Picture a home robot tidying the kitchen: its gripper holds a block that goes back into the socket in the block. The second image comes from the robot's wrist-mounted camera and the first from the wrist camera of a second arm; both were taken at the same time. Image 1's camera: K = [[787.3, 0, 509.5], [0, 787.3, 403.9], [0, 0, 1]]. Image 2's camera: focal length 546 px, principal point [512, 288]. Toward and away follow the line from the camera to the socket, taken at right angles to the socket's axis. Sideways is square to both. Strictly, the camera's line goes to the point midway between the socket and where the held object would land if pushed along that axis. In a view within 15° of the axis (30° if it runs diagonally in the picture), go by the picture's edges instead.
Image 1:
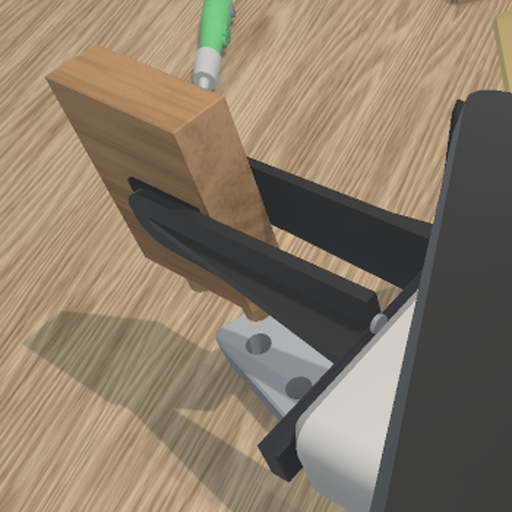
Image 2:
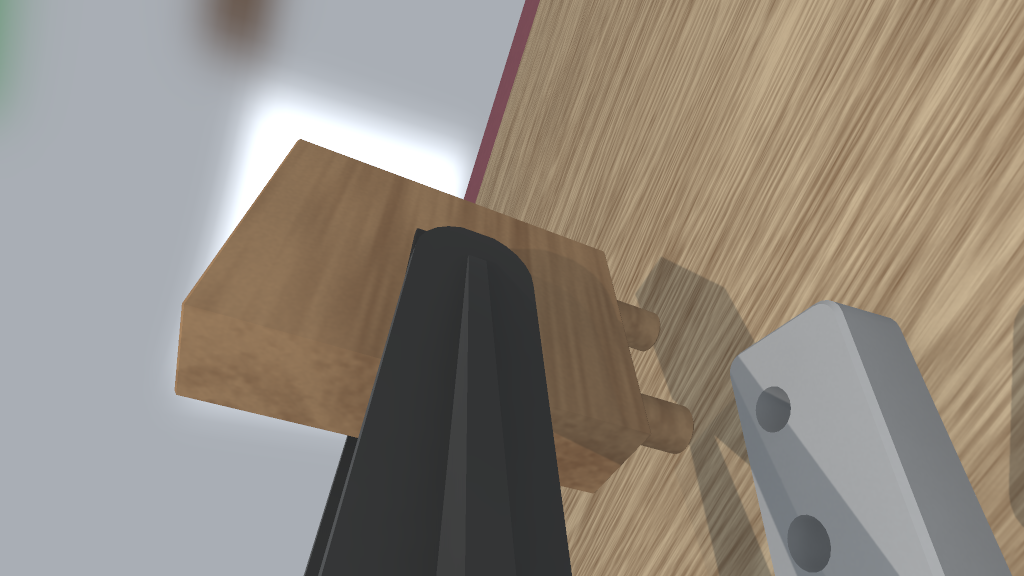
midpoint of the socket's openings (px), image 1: [278, 365]
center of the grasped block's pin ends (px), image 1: [230, 298]
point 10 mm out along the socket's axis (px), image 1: [270, 349]
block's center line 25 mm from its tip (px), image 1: [205, 243]
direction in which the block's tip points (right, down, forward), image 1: [0.03, 0.57, 0.82]
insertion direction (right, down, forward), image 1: [0.01, 0.51, 0.86]
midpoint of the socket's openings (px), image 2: [789, 471]
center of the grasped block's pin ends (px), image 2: [663, 377]
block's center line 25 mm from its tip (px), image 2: [551, 341]
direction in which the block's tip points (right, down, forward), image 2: [0.92, 0.31, 0.26]
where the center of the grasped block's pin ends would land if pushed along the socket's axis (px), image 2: [765, 399]
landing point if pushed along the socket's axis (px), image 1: [252, 341]
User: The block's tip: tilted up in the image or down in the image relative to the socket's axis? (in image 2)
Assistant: down
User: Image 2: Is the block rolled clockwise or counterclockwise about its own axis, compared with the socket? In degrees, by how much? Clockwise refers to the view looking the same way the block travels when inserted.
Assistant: 15° counterclockwise
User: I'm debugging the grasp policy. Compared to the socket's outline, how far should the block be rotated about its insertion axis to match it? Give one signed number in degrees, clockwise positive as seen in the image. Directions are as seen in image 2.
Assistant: 15°
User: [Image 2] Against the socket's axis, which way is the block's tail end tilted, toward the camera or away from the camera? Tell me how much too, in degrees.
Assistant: 0°
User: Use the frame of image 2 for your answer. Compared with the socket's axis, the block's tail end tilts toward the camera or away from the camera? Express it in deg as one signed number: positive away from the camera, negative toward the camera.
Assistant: 0
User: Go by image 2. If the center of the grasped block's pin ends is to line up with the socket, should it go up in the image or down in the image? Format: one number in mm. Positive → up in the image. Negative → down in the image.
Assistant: -13
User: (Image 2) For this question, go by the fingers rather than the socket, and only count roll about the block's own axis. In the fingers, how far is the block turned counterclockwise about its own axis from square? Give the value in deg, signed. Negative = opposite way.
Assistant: 0
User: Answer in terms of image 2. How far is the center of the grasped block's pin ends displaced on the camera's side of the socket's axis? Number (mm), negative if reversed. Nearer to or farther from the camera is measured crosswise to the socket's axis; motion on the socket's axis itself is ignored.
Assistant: -8
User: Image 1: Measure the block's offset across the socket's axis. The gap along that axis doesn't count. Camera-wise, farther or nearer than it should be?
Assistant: Farther
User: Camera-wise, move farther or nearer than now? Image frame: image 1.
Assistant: Nearer
